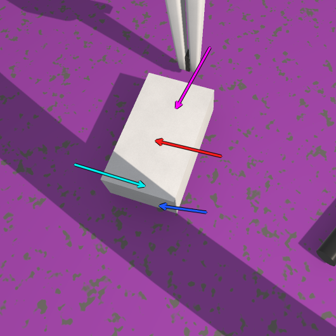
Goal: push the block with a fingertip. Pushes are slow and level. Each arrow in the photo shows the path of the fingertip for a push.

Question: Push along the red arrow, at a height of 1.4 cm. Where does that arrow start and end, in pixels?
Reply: From (220, 156) to (156, 140)

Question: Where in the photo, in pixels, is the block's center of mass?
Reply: (162, 141)

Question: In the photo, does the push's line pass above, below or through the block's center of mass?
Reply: Through it

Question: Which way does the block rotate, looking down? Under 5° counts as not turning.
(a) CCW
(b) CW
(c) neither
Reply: c
